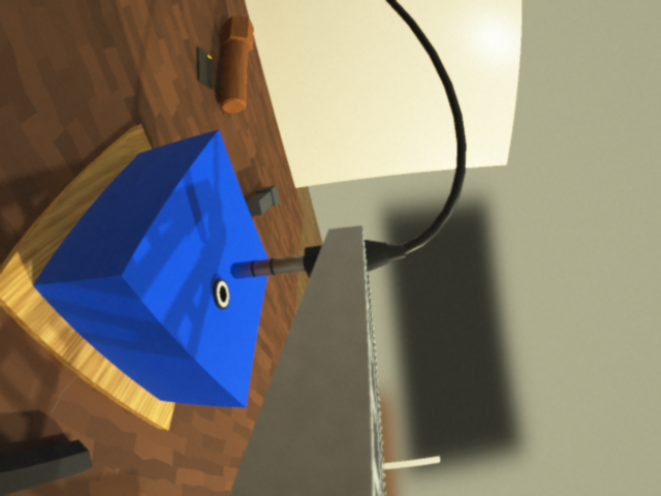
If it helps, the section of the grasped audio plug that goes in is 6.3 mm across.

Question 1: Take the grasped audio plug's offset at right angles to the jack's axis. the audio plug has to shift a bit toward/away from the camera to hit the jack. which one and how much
away, 2.3 mm
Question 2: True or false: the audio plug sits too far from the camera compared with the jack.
False
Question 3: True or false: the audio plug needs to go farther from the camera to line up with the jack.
True
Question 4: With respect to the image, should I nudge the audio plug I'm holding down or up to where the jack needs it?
down
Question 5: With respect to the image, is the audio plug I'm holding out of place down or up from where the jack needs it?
up
